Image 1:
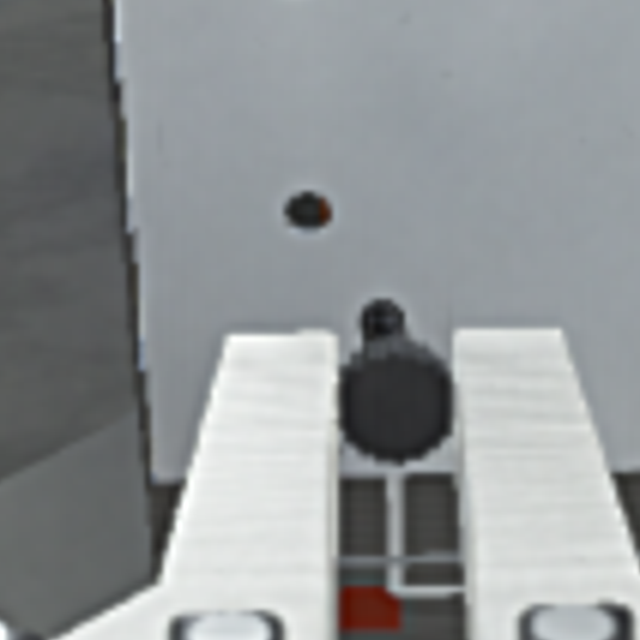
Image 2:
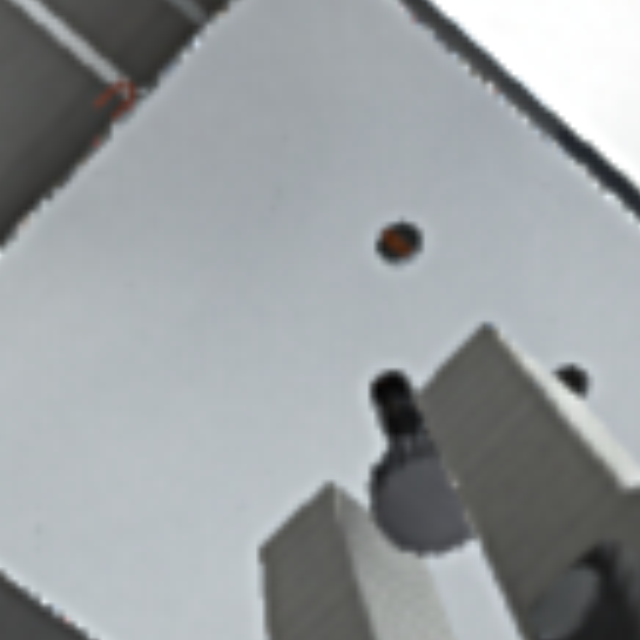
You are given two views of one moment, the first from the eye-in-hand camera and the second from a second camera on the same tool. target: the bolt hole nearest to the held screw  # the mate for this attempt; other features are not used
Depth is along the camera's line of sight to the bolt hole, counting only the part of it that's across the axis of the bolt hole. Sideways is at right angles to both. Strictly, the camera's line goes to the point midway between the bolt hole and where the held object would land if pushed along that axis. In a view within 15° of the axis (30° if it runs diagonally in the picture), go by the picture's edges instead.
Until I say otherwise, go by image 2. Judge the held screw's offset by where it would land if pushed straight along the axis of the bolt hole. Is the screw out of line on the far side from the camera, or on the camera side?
On the far side from the camera, 1.2 mm.
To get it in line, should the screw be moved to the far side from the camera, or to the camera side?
To the camera side, 1.2 mm.
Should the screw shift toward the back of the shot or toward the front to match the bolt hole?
Toward the front
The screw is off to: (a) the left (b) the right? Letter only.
a
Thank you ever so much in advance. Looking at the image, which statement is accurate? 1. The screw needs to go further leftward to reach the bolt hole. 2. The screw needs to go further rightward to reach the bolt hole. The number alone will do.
2
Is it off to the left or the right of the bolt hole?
left
